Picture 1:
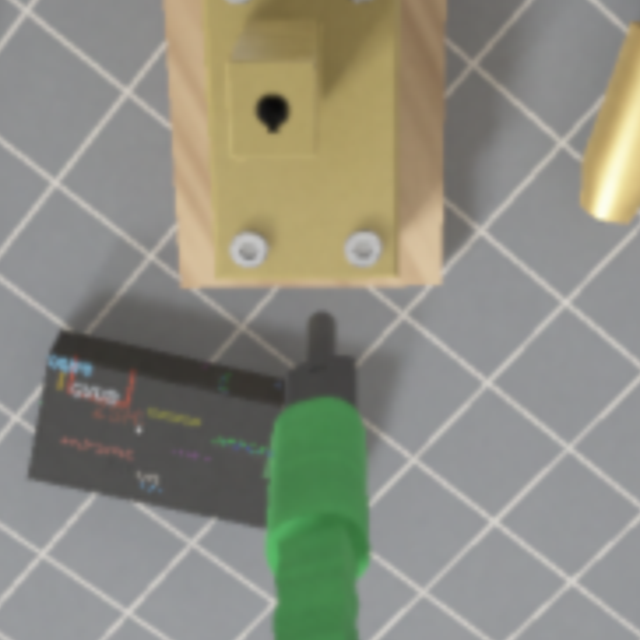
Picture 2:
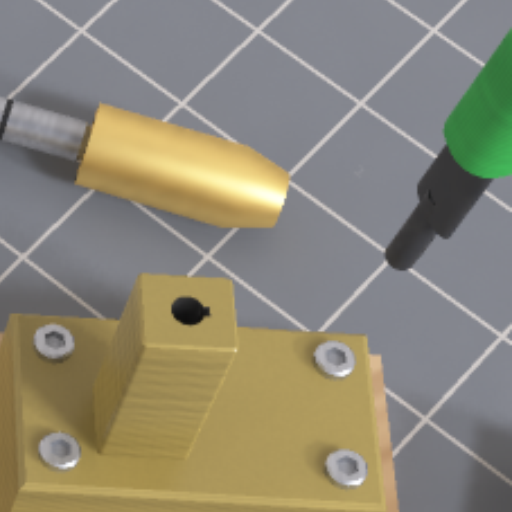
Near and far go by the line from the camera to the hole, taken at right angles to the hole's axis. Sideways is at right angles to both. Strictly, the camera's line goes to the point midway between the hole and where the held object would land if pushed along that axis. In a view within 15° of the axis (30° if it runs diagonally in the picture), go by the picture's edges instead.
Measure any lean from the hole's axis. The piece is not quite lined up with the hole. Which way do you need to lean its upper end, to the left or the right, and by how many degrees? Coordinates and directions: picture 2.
To the left, 5°
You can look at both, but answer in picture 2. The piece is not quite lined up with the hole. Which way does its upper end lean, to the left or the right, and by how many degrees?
To the right, 5°
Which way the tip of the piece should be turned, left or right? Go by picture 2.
It should be turned to the right.
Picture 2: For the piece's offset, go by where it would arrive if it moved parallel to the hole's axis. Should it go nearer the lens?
Yes
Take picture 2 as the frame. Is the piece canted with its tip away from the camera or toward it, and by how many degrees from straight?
Tip toward the camera, 3°
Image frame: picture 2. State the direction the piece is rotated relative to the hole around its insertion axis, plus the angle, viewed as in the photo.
counterclockwise, 15°
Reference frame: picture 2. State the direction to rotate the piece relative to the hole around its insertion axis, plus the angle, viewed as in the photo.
clockwise, 15°
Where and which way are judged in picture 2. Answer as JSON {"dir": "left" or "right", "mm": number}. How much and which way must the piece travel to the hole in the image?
{"dir": "left", "mm": 21.0}
